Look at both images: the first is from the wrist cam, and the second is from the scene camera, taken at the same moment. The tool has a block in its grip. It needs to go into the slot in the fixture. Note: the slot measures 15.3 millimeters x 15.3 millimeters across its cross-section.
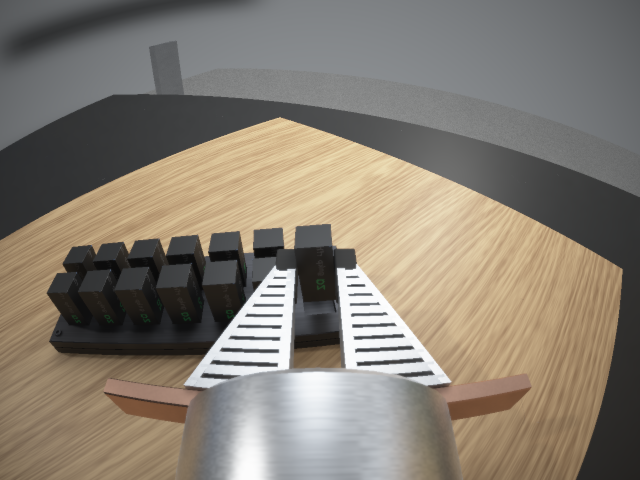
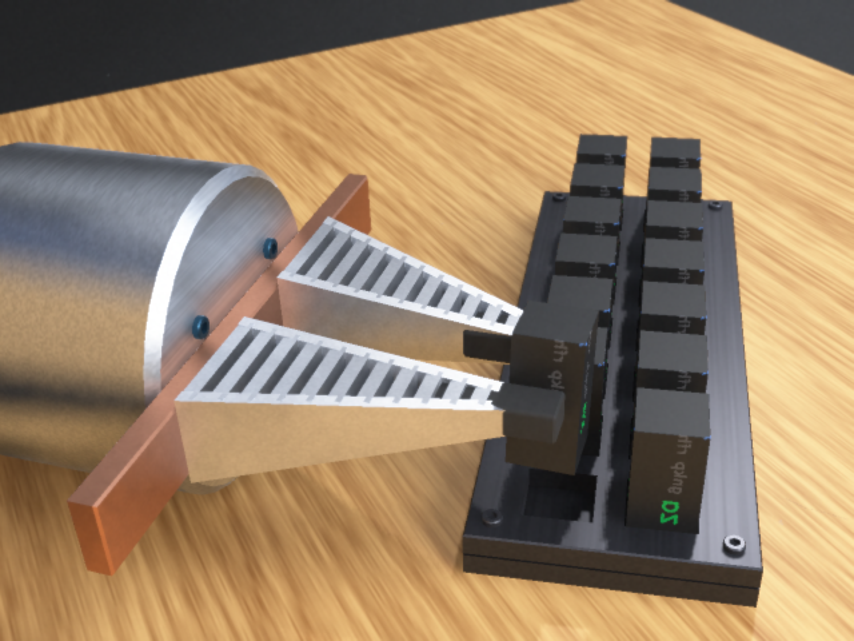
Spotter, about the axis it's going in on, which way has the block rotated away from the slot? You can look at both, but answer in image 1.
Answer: Clockwise

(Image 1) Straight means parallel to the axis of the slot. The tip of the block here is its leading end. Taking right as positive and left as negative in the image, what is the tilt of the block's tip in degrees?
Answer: 5°

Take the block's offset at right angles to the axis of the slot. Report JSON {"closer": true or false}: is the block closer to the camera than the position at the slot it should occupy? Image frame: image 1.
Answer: {"closer": true}

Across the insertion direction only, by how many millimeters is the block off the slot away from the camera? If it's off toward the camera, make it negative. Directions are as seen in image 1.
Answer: -3.1 mm

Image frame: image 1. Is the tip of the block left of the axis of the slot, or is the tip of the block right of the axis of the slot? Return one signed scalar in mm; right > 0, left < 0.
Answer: 0.4

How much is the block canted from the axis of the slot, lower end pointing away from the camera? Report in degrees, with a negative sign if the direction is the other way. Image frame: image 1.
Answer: -1

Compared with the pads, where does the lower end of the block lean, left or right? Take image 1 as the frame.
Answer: right
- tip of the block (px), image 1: (319, 289)
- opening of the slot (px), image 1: (318, 301)
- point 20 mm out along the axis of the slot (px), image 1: (318, 272)
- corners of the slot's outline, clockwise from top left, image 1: (301, 291), (331, 289), (336, 312), (304, 315)
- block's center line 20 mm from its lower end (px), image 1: (315, 256)
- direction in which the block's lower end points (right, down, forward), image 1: [0.09, 0.78, 0.62]
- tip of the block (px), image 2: (546, 449)
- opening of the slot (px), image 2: (559, 494)
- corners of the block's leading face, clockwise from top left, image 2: (521, 424), (587, 436), (574, 475), (505, 462)
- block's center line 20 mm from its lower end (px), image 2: (552, 369)
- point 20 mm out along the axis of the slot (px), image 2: (562, 422)
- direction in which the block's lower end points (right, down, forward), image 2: [0.00, 0.87, 0.49]
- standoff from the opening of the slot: 12.4 mm
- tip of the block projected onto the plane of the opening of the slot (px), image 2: (545, 493)
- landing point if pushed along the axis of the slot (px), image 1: (319, 306)
